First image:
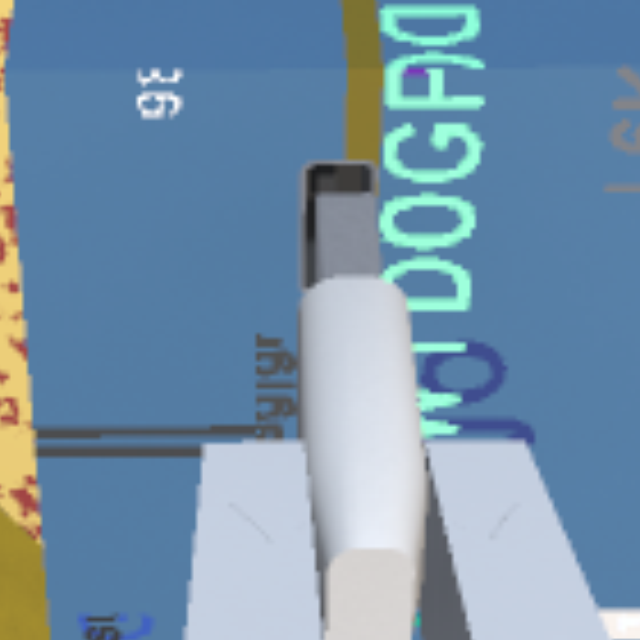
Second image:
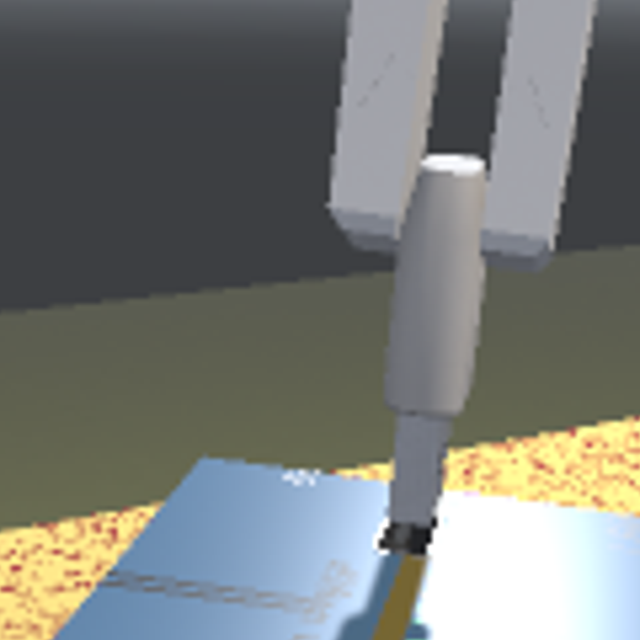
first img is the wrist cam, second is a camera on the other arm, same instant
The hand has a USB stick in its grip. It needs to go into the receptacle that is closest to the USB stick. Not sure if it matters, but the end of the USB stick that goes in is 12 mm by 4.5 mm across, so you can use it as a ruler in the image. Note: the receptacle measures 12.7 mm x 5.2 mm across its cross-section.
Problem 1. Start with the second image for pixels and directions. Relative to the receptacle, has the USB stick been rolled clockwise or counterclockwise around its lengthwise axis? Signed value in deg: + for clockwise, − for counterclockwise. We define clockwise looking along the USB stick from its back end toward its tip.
0
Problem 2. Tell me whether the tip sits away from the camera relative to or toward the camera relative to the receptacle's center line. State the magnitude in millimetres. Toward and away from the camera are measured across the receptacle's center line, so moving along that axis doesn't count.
0.0 mm
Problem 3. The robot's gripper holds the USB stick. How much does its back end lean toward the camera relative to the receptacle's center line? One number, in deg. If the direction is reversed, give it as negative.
0
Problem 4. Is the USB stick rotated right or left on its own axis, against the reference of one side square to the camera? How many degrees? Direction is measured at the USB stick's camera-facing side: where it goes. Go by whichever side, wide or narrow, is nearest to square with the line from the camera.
Left, 5°
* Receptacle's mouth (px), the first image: [337, 229]
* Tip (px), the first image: [343, 252]
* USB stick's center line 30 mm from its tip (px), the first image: [364, 537]
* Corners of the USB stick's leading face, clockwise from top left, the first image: [316, 191], [375, 191], [370, 310], [313, 310]
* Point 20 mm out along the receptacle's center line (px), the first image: [350, 403]
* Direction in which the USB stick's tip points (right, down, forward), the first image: [0.00, -0.59, 0.81]
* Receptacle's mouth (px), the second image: [409, 532]
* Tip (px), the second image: [415, 506]
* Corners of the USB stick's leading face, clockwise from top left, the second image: [401, 486], [443, 491], [430, 528], [385, 522]
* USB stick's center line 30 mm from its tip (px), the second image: [446, 224]
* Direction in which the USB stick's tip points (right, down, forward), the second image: [-0.14, 0.95, 0.27]
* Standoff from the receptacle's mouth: 2.9 mm
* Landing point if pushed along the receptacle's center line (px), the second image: [412, 532]
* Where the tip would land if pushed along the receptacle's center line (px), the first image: [341, 228]
